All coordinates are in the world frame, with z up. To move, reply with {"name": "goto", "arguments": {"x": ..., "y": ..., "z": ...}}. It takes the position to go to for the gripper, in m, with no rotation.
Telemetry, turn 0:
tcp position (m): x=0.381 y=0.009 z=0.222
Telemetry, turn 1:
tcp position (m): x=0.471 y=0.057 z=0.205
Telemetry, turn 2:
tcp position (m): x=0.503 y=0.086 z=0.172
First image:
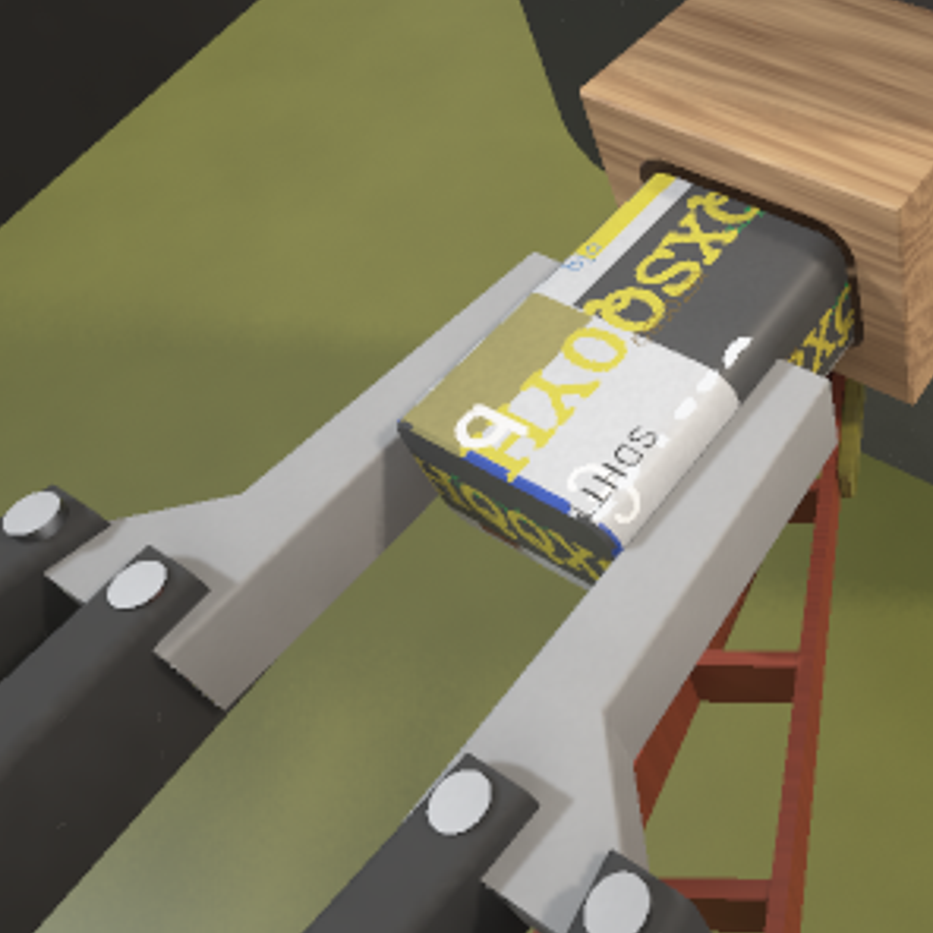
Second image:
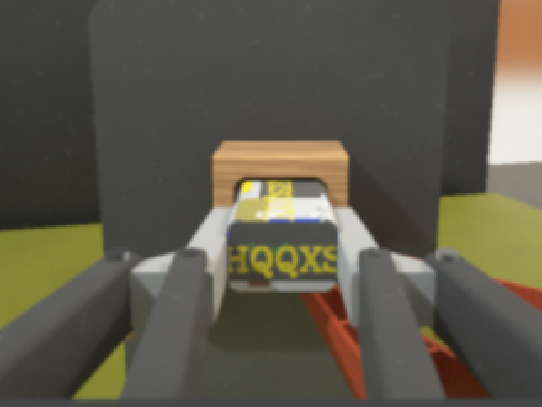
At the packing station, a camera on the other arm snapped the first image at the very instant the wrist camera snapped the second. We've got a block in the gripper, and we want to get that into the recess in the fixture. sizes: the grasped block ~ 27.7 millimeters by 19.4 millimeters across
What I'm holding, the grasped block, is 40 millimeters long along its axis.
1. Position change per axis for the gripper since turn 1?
x=0.032 y=0.029 z=-0.033
